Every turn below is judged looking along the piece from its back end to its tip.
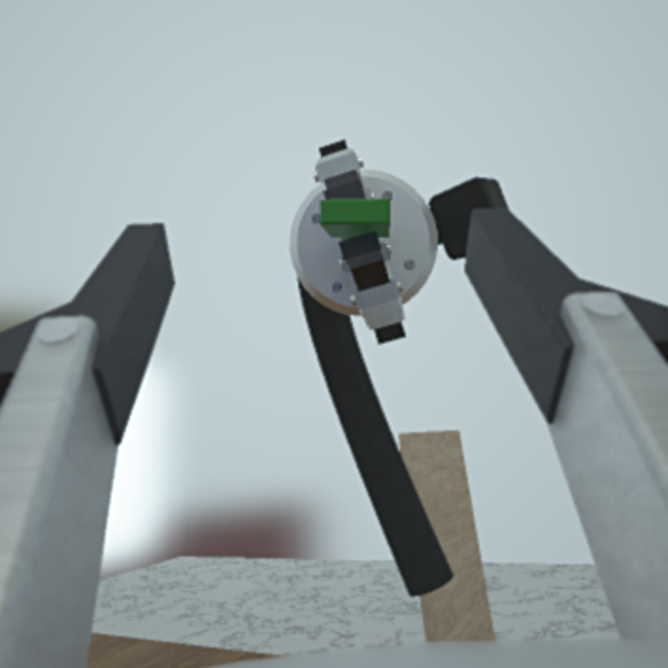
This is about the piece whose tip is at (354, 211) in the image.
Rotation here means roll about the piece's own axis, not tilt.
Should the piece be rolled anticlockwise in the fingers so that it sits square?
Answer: no

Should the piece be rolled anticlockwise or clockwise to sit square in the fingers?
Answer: clockwise
